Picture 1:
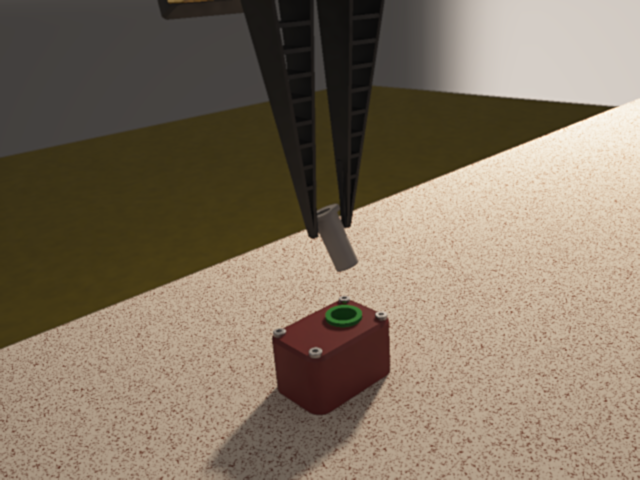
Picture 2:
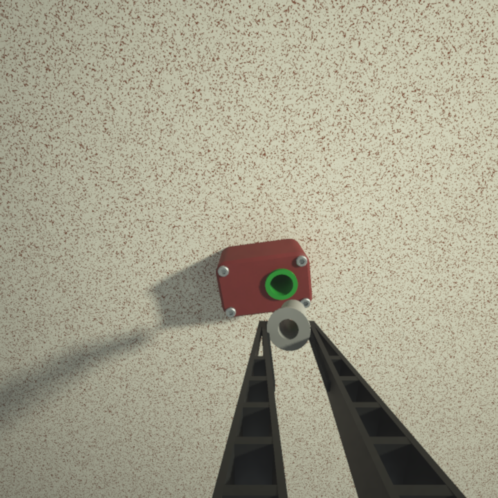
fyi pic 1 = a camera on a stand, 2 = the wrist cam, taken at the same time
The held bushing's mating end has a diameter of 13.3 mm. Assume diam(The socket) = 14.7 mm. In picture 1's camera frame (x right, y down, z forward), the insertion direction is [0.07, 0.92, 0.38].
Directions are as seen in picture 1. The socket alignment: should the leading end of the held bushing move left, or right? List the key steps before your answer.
Tip at (347, 265), socket at (343, 313)
Gap along the axis ≈ 29.2 mm
Pushed straight in, it lands at (350, 313)
Its miss has a component of 6.4 px right
Scale that way ≈ 1.81 px/mm
Offset = 6.4 / 1.81 = 3.5 mm
Answer: Left
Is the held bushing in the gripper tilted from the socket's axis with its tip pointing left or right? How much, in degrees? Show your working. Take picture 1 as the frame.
Tip at (347, 265)
30 mm back along its center line: (324, 215)
If it were straight, that would be at (344, 213)
The difference has a component of 20.1 px left
At about 1.93 px/mm, that's 20.1 / 1.93 = 10.4 mm
Its rear end leans asin(10.4 / 30) = 20° that way, so its tip points right
Answer: 20 deg right
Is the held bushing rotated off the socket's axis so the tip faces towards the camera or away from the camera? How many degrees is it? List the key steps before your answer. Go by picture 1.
If it were straight, the held bushing would be seen about 65° from end-on
It's seen about 73° from end-on
Its rear end leans 73 - 65 = 8° away from the camera, so its tip points towards the camera
Answer: 8 deg towards
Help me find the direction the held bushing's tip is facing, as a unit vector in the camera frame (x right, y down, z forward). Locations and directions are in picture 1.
[0.41, 0.88, 0.24]
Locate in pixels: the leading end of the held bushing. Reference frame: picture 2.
(293, 312)
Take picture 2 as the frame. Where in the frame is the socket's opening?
(281, 285)
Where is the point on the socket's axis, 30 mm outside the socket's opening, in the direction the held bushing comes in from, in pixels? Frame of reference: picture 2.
(288, 309)
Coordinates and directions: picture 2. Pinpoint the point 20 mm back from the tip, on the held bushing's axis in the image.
(290, 321)
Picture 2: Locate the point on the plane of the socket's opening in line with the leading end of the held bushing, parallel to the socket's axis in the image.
(285, 288)
